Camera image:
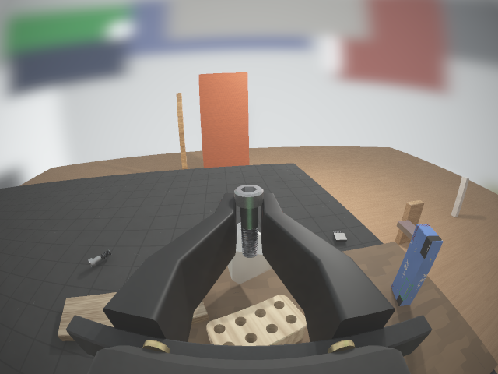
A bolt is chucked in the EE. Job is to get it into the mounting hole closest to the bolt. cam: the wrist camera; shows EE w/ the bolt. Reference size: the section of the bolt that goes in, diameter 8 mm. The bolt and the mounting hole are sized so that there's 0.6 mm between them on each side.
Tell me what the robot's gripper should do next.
It's lined up and straight, so push it straight in.
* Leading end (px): [250, 253]
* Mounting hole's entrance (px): [251, 337]
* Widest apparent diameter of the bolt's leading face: 16 px
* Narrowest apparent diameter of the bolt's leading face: 10 px
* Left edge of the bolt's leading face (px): [242, 253]
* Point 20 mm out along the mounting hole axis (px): [250, 324]
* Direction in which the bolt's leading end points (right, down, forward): [0.02, 0.93, 0.37]
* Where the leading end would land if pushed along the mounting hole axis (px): [251, 337]
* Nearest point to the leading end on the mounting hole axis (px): [249, 253]
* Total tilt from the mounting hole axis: 0 deg
